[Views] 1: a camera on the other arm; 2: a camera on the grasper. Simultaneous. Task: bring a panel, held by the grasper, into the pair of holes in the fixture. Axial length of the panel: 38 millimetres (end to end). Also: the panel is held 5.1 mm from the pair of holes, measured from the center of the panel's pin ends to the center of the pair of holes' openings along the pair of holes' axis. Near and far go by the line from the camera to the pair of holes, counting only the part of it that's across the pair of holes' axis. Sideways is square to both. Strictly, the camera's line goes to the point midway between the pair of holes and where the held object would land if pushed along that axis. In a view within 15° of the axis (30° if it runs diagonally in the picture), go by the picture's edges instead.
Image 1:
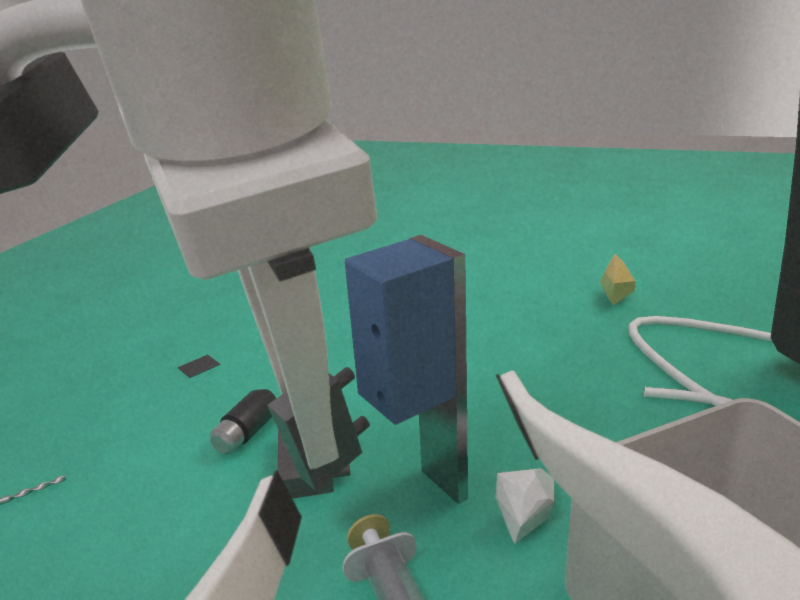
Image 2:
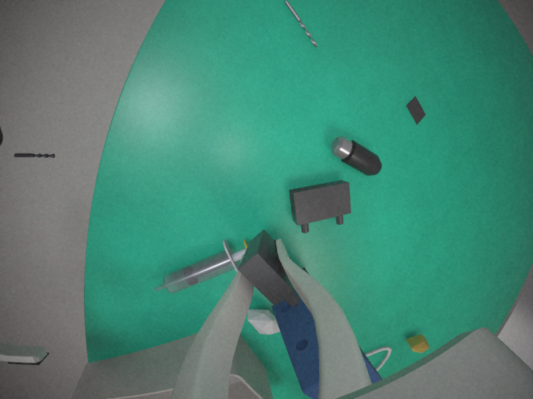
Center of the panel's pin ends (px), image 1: (358, 397)
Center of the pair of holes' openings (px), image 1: (378, 365)
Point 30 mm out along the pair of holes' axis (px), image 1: (316, 390)
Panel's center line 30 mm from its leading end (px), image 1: (307, 439)
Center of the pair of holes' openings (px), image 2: (293, 324)
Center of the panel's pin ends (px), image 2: (294, 289)
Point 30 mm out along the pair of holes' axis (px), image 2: (262, 293)
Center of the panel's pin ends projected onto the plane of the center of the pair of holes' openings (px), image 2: (299, 294)
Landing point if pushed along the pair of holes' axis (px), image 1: (368, 393)

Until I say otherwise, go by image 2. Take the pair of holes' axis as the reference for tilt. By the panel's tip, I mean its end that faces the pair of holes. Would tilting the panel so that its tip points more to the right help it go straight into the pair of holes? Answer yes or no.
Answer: no

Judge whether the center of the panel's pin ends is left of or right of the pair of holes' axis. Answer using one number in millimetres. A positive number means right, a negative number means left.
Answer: 14.6

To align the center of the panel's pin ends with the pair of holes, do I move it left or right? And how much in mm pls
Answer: Left, 14.6 mm

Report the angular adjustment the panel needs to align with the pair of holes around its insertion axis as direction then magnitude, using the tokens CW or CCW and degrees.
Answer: CCW 6.9

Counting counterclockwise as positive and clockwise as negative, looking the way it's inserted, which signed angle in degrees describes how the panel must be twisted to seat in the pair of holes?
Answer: 6.9°

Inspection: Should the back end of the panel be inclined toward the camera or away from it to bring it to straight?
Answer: The back end should be inclined 15.0° toward the camera.

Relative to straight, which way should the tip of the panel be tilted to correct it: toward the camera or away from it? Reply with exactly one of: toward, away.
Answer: away

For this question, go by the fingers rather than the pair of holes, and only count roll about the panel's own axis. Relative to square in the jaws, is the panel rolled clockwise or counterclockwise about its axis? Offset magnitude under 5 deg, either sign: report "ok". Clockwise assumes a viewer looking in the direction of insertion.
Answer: ok

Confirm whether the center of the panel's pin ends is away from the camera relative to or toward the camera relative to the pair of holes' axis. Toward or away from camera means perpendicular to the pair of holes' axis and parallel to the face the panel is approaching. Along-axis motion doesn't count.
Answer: Away

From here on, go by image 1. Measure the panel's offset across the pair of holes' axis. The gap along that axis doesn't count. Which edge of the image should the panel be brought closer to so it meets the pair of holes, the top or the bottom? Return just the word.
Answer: top

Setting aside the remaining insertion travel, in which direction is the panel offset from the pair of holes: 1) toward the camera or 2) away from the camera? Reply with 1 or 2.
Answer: 2

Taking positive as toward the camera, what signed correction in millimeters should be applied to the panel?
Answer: +21.1 mm
